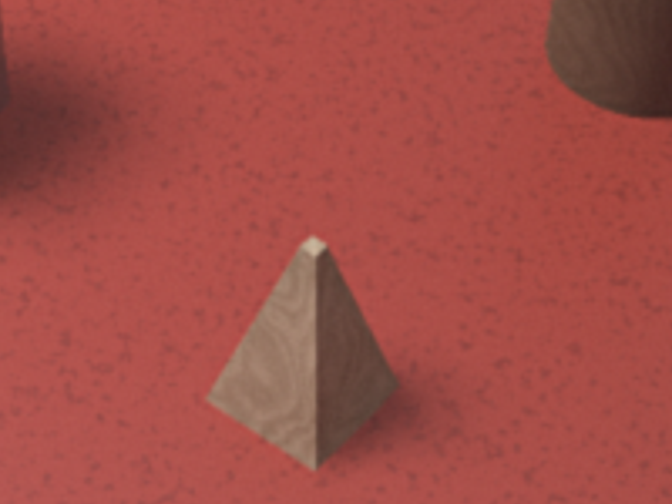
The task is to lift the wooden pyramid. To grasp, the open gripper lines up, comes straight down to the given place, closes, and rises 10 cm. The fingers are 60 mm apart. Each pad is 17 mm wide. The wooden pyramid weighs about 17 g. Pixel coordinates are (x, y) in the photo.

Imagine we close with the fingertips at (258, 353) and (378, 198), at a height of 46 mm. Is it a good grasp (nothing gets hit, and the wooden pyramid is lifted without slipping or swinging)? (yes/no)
yes
